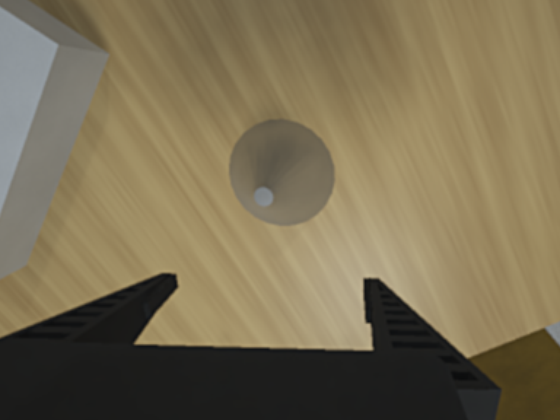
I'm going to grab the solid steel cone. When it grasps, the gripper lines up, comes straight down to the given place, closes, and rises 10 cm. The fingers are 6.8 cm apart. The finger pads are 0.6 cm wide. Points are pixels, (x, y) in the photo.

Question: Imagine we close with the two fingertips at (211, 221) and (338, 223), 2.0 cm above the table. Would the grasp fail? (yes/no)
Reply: yes
